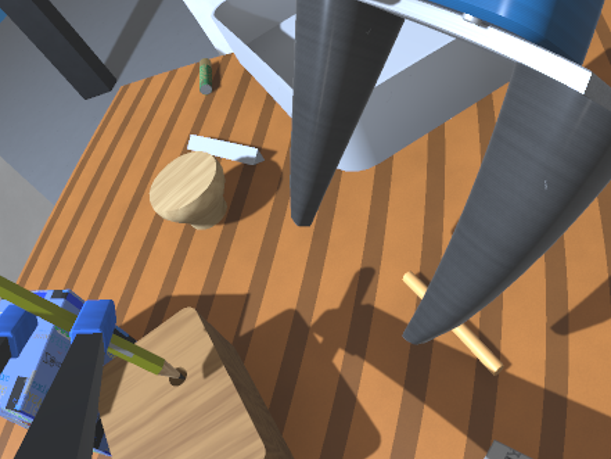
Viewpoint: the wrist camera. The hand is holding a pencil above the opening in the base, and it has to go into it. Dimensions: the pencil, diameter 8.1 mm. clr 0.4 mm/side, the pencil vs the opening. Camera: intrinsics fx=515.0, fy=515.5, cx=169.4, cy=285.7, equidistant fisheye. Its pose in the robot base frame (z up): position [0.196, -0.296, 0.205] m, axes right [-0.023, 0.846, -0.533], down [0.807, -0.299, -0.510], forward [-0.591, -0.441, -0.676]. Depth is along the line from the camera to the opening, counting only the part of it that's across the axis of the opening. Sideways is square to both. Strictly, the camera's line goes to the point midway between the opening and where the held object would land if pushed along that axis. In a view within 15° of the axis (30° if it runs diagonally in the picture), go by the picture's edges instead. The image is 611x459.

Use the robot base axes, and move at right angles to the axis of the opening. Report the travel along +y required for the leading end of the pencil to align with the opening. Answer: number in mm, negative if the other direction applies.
-7.2
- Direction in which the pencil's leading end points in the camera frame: [0.85, 0.46, 0.25]

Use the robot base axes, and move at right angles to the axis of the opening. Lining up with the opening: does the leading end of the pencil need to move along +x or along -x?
-x
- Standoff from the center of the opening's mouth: 6.3 mm

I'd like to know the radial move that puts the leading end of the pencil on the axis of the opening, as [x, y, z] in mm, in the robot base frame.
[-5.3, -7.2, 0.0]

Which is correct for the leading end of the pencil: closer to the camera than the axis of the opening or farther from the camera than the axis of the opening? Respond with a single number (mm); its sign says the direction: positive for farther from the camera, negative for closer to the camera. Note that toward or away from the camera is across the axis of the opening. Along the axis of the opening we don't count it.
-8.9

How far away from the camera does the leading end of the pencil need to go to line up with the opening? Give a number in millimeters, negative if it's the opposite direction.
8.9
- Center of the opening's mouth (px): (177, 376)

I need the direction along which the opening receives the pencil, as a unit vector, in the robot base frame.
[0.00, 0.00, -1.00]
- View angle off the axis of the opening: 40°

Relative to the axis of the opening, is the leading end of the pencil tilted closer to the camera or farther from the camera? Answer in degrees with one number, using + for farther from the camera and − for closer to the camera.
-29

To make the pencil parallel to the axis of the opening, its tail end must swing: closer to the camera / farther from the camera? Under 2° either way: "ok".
Closer
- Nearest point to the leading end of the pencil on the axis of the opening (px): (169, 370)
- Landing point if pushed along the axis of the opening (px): (192, 384)

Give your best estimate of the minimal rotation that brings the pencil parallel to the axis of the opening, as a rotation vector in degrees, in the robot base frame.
[-29, 12, 0]
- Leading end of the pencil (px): (184, 378)
